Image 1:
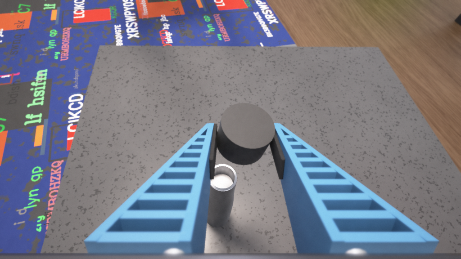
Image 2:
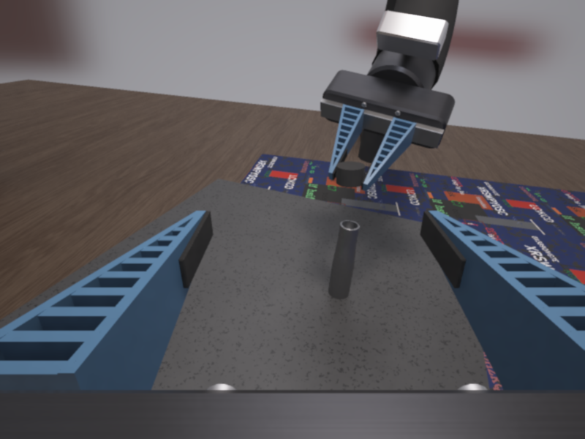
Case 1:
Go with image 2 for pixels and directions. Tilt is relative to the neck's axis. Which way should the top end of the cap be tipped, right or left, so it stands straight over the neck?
It should be tipped right.
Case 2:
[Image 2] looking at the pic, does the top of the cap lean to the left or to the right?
left
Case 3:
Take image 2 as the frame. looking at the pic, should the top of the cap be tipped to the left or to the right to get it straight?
right
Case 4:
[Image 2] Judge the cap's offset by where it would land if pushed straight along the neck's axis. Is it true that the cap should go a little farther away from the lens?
No
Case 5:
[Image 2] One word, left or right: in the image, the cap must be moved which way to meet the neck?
right
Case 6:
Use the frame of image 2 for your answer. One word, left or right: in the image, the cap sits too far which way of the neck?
left
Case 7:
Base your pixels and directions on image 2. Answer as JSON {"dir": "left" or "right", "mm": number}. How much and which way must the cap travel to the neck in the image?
{"dir": "right", "mm": 6}
